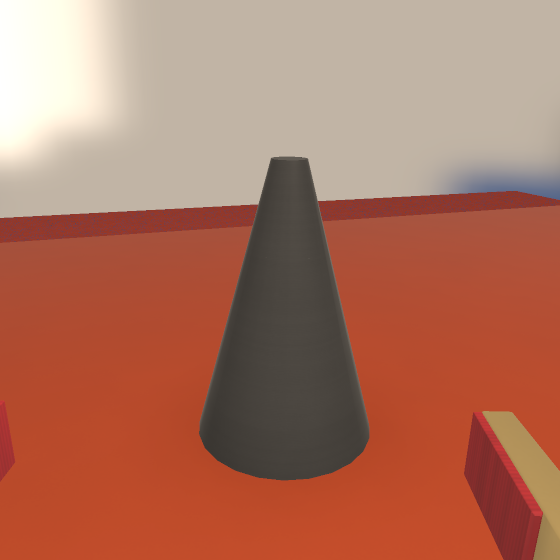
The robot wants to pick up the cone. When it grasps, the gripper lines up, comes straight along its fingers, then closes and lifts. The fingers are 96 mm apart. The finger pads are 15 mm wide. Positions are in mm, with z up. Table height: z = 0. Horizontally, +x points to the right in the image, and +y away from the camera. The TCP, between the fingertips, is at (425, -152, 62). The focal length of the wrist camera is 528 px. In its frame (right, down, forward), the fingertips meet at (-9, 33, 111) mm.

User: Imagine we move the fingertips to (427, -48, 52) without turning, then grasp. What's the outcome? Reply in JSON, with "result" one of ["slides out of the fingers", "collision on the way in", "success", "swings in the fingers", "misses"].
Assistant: {"result": "success"}
